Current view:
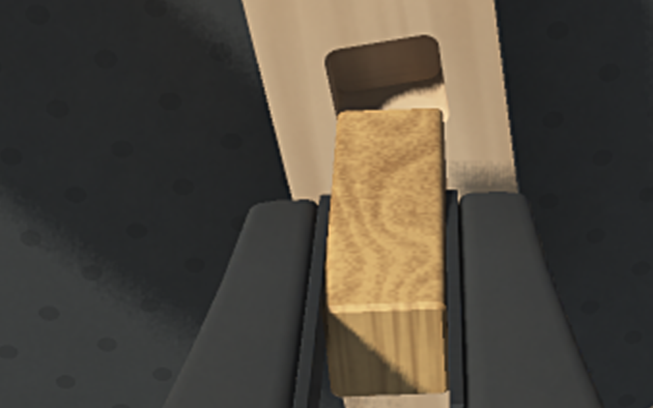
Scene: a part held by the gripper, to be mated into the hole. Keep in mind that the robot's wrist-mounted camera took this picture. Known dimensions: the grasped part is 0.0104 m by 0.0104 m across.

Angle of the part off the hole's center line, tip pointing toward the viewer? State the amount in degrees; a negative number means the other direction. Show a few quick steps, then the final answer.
If it were straight, the part would be seen about 39° from end-on
It's seen about 34° from end-on
Its back end leans 39 - 34 = 5° toward the viewer, so its tip points away from the viewer
Final answer: -5
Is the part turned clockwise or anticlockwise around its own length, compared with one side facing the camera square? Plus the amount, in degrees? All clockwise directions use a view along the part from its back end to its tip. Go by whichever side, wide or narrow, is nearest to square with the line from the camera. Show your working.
Across its tip, its midline runs from (345, 153) to (440, 149)
Square to the camera, that would run from (345, 149) to (440, 152)
So it's rolled about 5° anticlockwise
Final answer: 5° anticlockwise
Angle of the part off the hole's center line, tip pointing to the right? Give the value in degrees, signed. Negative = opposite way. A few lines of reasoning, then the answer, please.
Tip at (393, 151)
30 mm back along its center line: (387, 352)
If it were straight, that would be at (421, 369)
The difference has a component of 31.4 px to the left
At about 11.76 px/mm, that's 31.4 / 11.76 = 2.7 mm
Its back end leans asin(2.7 / 30) = 5° that way, so its tip points to the right
Final answer: 5
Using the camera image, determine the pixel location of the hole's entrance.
(388, 88)
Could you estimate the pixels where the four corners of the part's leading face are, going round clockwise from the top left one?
(341, 113), (438, 109), (443, 188), (349, 192)
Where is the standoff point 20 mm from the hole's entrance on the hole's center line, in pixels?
(405, 214)
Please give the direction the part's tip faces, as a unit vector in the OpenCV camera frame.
[-0.01, -0.63, 0.78]
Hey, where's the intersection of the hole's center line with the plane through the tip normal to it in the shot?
(396, 150)
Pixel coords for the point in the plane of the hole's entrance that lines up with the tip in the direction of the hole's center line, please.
(384, 89)
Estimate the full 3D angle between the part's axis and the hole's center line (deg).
7
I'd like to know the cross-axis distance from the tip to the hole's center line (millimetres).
0.3
